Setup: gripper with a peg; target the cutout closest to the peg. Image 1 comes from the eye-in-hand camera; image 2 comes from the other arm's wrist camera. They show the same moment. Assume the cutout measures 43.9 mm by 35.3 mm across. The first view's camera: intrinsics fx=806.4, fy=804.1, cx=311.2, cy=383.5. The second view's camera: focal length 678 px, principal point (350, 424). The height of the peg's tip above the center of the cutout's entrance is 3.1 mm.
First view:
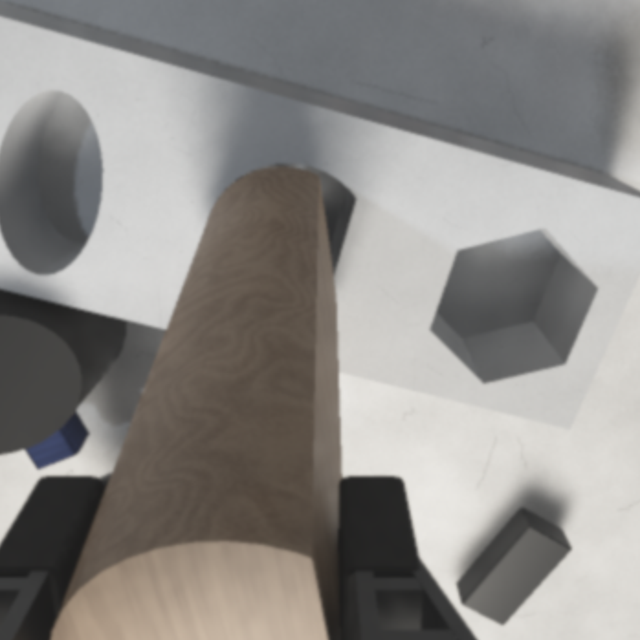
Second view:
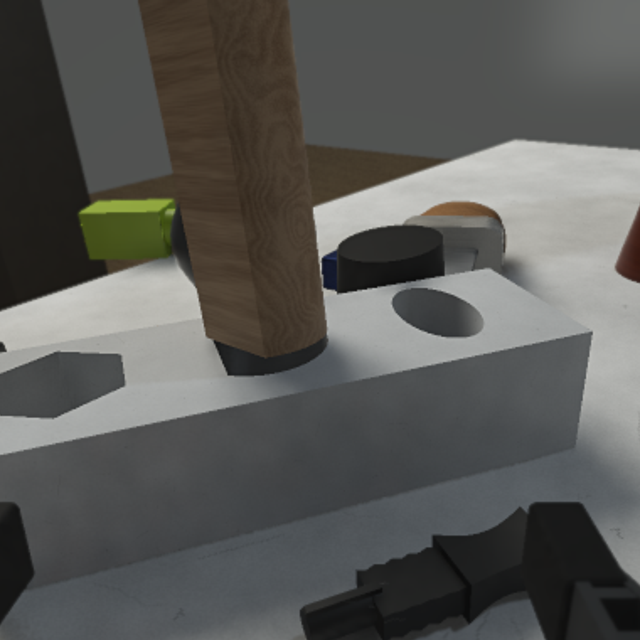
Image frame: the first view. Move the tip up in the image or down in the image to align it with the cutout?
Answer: Down

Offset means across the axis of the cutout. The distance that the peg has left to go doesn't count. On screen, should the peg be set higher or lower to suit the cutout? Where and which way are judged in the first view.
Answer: lower

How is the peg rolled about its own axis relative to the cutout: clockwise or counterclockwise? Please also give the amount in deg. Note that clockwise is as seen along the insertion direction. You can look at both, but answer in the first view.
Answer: Counterclockwise, 23°

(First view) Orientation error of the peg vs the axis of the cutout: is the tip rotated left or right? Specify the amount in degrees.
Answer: Right, 1°

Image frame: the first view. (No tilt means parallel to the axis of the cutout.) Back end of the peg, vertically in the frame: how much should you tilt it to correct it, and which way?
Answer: 6°, up

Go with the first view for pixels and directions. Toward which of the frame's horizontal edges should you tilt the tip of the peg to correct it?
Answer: Toward the bottom edge
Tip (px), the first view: (283, 244)
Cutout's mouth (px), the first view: (288, 250)
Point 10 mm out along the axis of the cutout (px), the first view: (287, 260)
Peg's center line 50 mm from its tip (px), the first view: (272, 334)
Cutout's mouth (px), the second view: (259, 343)
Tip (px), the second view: (264, 336)
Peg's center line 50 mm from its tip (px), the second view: (236, 167)
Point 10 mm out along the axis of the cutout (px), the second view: (255, 314)
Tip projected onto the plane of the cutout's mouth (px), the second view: (265, 345)
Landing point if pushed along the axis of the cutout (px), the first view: (284, 241)

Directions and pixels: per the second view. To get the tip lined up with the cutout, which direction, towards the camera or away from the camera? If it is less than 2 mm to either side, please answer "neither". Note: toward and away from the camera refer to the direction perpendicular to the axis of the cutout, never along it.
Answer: neither

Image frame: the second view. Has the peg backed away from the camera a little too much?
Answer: No
